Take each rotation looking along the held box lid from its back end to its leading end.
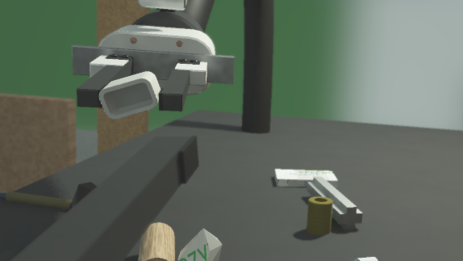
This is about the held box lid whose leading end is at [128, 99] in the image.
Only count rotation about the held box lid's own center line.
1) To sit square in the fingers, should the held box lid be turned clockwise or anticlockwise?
anticlockwise
